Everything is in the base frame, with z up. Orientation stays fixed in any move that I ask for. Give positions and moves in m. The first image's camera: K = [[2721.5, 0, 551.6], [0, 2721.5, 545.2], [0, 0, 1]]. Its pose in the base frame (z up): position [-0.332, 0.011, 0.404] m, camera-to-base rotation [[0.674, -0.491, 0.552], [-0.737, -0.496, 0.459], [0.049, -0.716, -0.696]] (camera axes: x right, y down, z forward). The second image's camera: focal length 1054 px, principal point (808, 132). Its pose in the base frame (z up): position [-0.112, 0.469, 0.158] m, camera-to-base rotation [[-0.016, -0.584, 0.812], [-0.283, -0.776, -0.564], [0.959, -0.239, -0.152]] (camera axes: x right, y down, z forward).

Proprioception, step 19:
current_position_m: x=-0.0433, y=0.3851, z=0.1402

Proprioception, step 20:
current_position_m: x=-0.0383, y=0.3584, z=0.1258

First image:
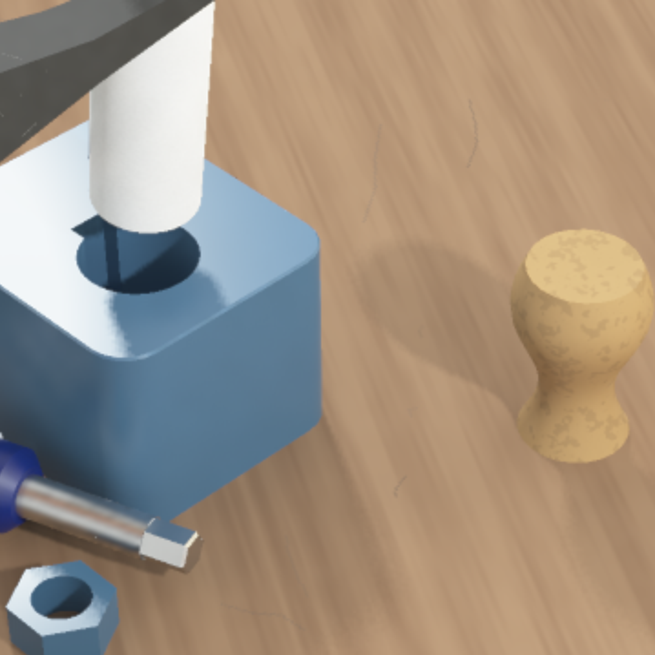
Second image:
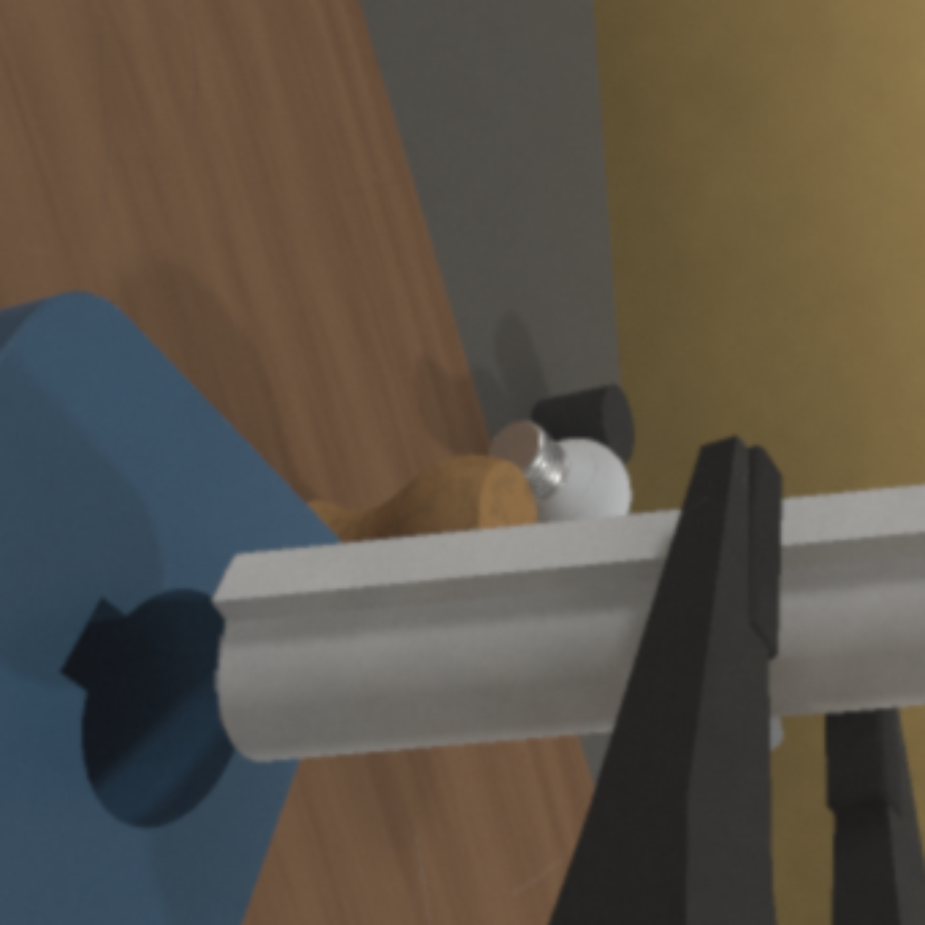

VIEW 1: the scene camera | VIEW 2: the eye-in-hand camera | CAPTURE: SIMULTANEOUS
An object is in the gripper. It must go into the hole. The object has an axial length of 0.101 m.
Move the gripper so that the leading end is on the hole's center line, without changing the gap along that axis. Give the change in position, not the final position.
x=-0.0035, y=-0.0009, z=0.0000
